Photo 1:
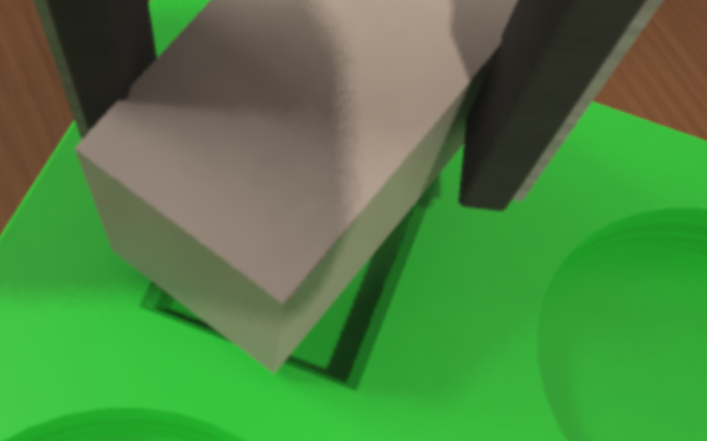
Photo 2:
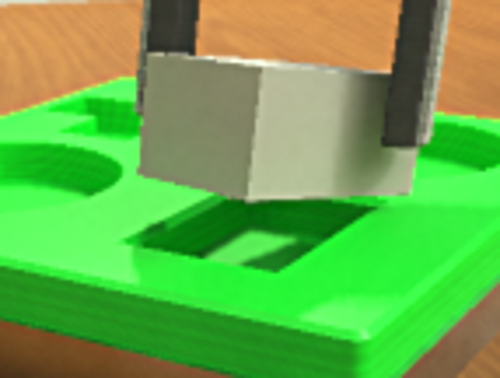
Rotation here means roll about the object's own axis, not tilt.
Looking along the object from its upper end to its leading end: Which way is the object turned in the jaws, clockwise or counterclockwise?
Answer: clockwise
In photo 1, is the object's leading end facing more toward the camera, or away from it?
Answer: away
